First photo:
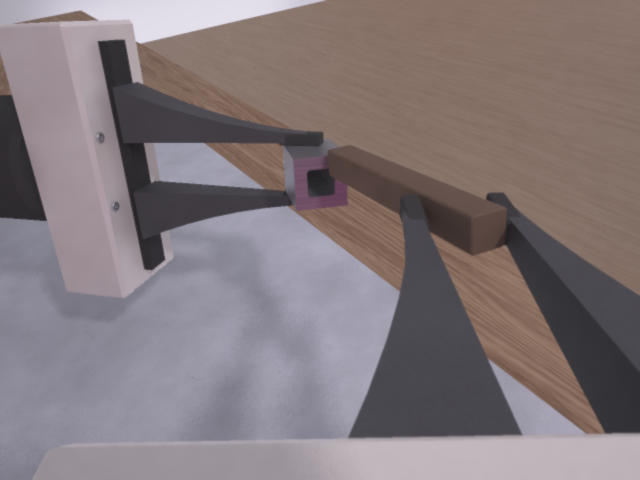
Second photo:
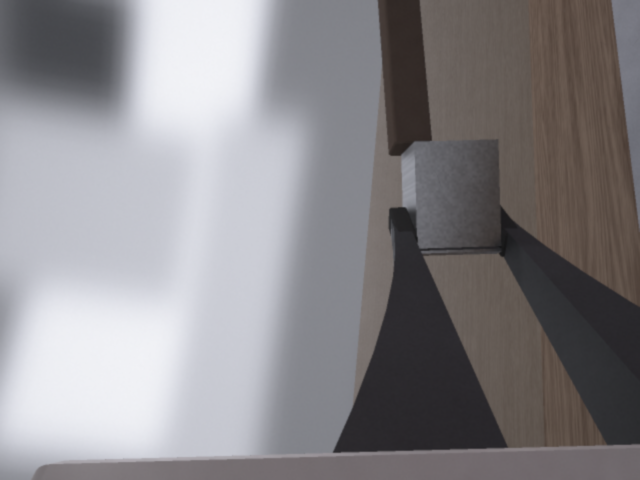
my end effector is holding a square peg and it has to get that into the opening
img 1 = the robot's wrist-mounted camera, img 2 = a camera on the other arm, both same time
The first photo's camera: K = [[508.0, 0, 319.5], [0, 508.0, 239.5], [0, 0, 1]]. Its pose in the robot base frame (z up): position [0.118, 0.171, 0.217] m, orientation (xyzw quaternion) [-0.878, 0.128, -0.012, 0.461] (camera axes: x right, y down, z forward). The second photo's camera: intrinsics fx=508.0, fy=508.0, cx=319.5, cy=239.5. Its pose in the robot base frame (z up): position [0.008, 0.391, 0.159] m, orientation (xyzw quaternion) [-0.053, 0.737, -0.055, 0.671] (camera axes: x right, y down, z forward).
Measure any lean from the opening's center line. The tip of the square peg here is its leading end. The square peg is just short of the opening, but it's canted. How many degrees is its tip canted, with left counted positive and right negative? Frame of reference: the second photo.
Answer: -3°
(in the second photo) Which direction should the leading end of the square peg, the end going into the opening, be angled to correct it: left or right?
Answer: left
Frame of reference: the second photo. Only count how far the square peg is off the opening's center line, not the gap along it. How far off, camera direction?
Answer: 6 mm too far from the camera.
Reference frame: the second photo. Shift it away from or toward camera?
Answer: Toward
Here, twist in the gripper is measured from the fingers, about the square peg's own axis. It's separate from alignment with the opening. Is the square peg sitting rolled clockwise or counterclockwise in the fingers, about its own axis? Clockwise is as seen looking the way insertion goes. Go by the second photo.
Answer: Counterclockwise
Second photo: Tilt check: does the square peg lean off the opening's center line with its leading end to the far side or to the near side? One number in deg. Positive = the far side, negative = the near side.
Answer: -11
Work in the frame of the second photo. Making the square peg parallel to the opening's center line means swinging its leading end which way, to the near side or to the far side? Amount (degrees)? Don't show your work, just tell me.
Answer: Far side, 11°
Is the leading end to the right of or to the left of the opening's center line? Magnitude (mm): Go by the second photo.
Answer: Left, 11 mm
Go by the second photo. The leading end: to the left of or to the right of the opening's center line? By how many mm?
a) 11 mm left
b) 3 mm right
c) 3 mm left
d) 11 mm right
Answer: a
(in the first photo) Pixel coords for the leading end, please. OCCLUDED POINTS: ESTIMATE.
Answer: [340, 160]
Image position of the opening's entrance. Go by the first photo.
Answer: [321, 182]
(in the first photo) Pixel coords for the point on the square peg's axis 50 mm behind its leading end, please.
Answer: [405, 191]
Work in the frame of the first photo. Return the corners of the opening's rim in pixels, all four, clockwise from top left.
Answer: [306, 170], [334, 167], [335, 194], [308, 197]
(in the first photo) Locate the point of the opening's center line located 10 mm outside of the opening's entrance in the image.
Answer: [326, 189]
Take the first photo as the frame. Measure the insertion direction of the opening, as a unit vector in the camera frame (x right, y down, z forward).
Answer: [-0.21, -0.39, 0.90]
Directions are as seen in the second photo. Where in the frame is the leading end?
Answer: [409, 149]
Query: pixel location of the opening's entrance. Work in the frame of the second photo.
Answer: [446, 147]
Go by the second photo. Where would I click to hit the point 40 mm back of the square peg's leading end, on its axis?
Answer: [400, 32]
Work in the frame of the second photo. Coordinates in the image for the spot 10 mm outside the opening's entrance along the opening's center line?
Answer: [445, 113]
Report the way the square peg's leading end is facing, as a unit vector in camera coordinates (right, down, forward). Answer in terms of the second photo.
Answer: [0.04, 0.98, -0.19]
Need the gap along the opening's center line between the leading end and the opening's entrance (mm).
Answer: 1 mm
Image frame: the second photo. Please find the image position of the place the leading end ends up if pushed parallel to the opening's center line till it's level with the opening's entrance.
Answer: [410, 153]
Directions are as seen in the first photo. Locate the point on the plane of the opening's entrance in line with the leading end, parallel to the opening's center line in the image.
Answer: [339, 159]
